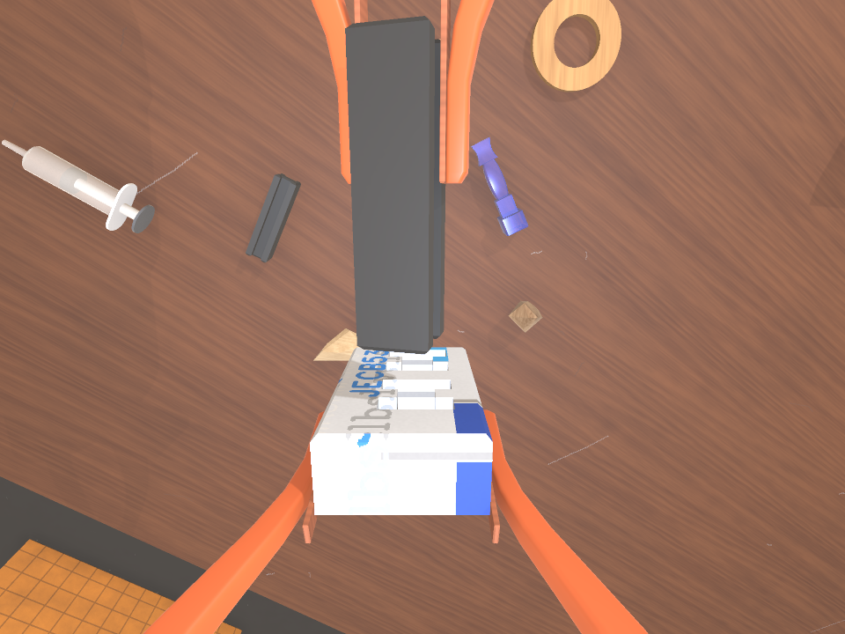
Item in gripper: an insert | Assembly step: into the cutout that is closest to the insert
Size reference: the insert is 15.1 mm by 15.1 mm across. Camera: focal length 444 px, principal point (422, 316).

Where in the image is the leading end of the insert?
(402, 342)

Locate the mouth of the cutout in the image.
(416, 393)

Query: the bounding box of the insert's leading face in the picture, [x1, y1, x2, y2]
[366, 332, 437, 354]

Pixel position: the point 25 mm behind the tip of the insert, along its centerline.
(401, 226)

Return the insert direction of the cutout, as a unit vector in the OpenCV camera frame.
[0.00, 0.97, 0.24]

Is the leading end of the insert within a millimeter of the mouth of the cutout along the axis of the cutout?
No

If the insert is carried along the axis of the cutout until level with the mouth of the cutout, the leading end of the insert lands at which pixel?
(403, 402)

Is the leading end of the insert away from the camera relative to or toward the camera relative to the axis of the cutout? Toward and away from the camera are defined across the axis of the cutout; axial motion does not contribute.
Toward

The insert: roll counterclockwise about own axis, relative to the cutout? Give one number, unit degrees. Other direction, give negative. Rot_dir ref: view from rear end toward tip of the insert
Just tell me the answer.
-14

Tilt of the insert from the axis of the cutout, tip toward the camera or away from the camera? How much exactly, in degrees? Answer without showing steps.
0 degrees

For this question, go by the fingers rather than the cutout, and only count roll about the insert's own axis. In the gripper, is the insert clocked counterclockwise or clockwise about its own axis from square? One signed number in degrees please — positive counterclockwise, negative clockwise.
-3
